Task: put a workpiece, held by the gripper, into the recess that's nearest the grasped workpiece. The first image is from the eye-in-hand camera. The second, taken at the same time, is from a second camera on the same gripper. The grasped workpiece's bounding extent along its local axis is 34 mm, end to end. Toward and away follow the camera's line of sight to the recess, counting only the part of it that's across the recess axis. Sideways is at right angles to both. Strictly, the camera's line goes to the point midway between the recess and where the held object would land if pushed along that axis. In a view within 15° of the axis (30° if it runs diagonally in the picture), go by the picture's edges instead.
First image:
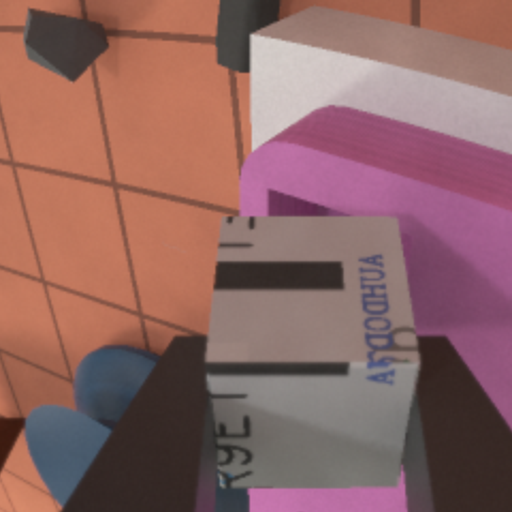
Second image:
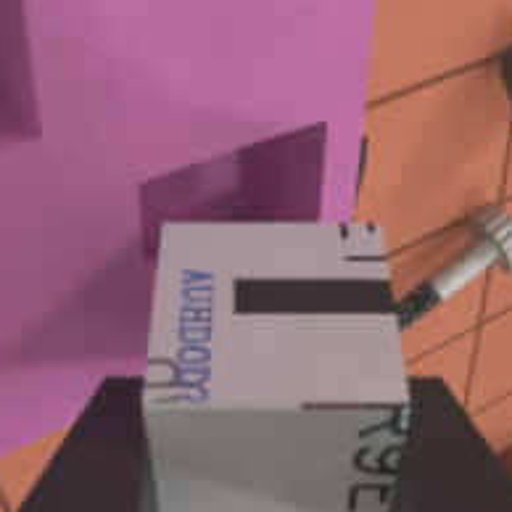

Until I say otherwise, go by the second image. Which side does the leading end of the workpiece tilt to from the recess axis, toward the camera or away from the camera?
away

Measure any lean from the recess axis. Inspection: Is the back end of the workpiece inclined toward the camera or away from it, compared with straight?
The back end is inclined 21° toward the camera.

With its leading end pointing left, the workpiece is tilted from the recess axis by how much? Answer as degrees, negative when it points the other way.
-24

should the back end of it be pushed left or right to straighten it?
right

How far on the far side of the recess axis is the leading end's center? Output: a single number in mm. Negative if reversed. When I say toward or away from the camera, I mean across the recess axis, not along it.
5

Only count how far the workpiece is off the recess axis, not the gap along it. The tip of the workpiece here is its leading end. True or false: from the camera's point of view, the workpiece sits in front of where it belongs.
False

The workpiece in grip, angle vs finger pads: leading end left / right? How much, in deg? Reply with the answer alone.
0 degrees

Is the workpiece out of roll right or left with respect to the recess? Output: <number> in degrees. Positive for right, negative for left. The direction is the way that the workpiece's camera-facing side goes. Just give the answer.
0
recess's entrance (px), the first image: (333, 277)
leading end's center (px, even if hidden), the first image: (308, 281)
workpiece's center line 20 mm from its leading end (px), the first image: (310, 363)
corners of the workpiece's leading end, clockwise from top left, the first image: (224, 217), (393, 217), (381, 338), (233, 338)
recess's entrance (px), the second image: (236, 232)
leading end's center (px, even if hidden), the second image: (270, 303)
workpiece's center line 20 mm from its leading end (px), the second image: (272, 404)
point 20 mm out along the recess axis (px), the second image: (313, 317)
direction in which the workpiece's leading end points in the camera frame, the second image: [0.00, -0.74, 0.67]
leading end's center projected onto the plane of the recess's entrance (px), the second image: (233, 261)
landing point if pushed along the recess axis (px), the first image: (336, 254)
